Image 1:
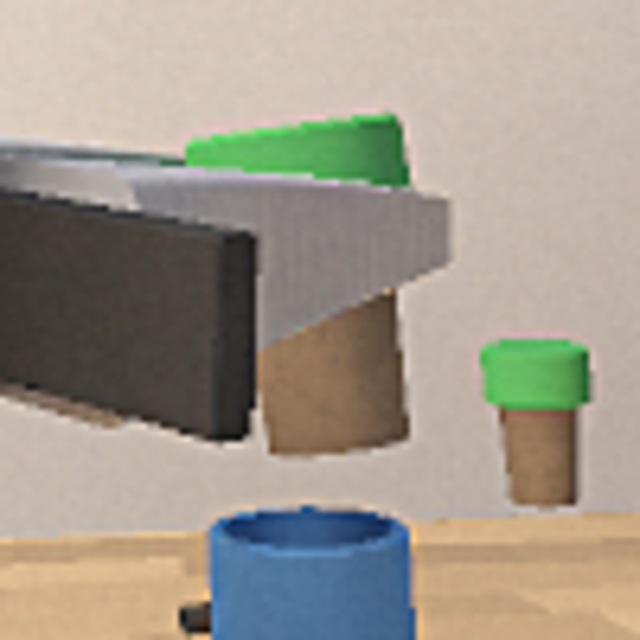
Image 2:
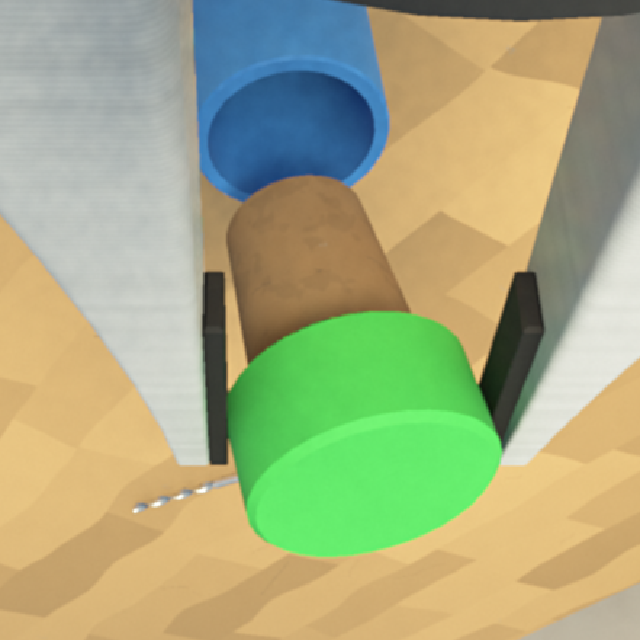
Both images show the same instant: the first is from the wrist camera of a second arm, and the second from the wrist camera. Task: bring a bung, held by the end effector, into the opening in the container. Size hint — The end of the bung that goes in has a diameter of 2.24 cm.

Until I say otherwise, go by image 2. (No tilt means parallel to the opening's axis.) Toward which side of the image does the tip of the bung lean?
Left
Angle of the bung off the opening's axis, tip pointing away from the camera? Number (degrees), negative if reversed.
+1
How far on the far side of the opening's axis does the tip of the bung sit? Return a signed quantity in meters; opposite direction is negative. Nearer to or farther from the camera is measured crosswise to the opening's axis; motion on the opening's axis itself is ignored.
+0.007
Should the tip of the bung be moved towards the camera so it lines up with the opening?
yes
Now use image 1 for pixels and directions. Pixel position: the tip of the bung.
(339, 444)
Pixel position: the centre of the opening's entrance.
(307, 527)
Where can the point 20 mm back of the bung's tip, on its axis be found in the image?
(316, 298)
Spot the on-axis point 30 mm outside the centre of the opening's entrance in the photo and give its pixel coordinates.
(295, 302)
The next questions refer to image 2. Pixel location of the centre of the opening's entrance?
(291, 139)
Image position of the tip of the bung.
(295, 229)
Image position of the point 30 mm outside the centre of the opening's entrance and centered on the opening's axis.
(316, 309)
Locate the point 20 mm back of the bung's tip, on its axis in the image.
(328, 339)
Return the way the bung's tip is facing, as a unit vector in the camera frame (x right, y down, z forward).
[-0.20, -0.83, 0.52]
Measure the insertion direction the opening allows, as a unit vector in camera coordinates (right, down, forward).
[-0.08, -0.86, 0.50]
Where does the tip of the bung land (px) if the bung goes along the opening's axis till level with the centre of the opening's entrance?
(287, 177)
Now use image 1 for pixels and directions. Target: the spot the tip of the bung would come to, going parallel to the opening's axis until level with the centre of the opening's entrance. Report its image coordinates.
(343, 519)
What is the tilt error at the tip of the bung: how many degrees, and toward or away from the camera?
3° toward the camera
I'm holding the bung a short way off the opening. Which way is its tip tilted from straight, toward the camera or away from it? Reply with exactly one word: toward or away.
toward
